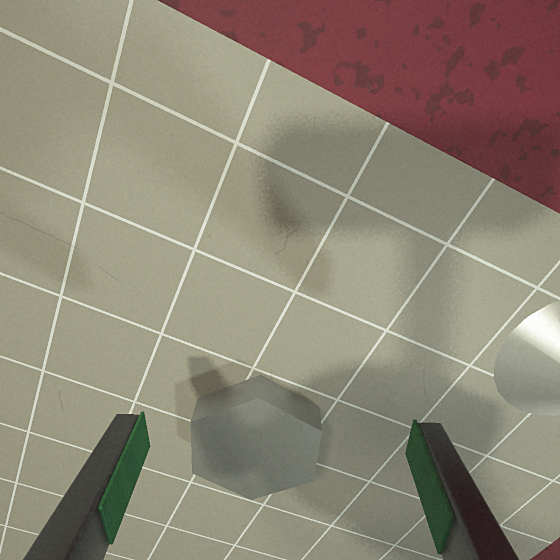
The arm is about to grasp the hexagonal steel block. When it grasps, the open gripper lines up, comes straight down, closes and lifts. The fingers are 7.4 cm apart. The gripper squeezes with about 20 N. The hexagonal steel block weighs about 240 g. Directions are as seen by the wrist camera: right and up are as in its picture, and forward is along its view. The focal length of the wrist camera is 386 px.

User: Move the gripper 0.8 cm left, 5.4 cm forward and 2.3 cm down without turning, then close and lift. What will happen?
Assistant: It's held firmly, and lifts cleanly.

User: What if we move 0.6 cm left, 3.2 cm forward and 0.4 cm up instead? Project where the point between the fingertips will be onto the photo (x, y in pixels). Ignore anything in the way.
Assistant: (261, 387)

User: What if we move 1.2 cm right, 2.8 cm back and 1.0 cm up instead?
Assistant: (332, 440)

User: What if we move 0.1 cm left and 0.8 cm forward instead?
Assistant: (274, 422)

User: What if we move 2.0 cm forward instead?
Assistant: (278, 409)

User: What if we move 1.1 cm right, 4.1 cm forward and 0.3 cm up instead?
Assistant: (307, 383)

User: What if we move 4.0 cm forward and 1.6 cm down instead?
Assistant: (278, 432)

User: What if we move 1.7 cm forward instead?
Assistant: (278, 411)

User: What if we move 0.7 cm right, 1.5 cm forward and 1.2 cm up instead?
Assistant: (299, 376)
